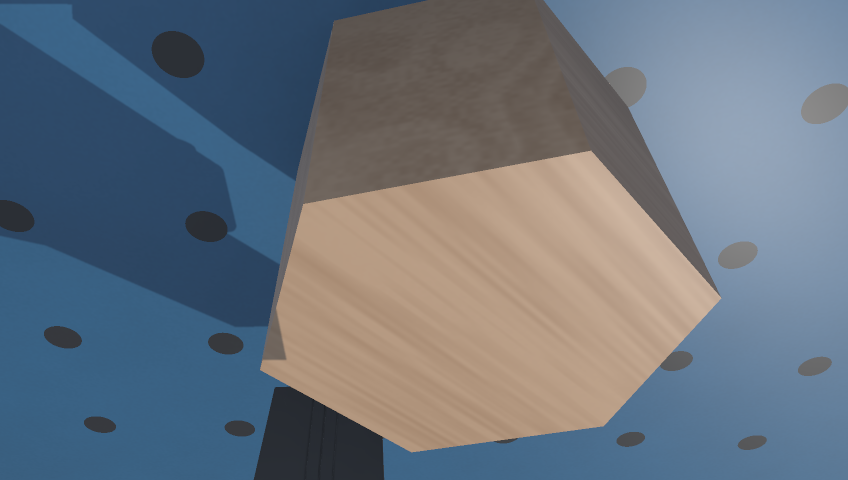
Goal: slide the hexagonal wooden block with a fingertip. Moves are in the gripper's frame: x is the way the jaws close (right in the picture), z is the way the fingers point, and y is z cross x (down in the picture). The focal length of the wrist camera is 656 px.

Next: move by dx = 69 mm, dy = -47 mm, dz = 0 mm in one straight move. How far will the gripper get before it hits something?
About 34 mm
